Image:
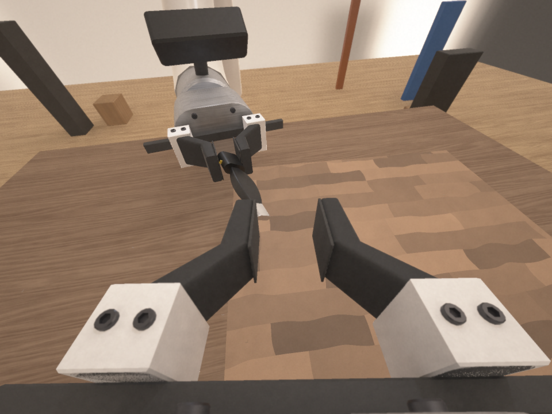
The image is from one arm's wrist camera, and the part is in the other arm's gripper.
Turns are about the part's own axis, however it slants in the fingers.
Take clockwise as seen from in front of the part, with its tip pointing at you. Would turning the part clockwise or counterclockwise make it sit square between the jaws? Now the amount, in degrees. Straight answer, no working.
Counterclockwise, 31 deg
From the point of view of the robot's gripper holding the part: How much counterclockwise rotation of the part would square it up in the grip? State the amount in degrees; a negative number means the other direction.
-31
